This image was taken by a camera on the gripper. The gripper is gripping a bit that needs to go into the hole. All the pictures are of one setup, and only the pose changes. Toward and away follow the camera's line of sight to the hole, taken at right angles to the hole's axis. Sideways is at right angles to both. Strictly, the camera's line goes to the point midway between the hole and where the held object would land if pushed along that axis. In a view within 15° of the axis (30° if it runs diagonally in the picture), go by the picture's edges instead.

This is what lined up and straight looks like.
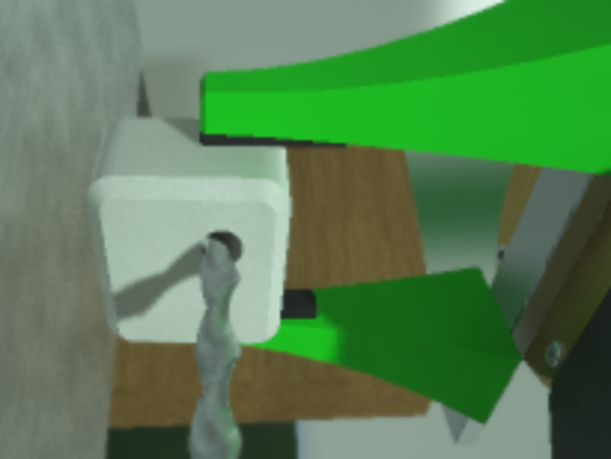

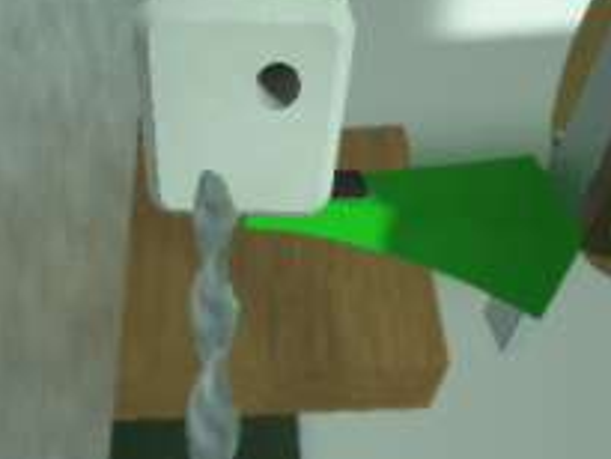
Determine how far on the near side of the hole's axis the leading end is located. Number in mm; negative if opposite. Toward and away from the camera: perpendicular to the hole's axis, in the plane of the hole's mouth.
-6.8
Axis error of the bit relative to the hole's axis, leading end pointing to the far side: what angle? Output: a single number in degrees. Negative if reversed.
-15
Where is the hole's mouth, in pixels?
(277, 87)
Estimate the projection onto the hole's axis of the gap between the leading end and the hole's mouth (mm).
15.1

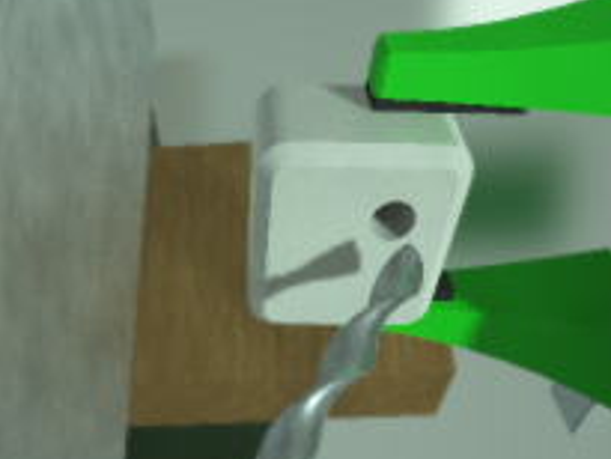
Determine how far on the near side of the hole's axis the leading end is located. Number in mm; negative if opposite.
-2.2
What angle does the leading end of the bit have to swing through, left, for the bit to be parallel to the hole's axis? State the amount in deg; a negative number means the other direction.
+31
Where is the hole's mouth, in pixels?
(393, 221)
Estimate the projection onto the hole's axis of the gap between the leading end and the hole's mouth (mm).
7.8
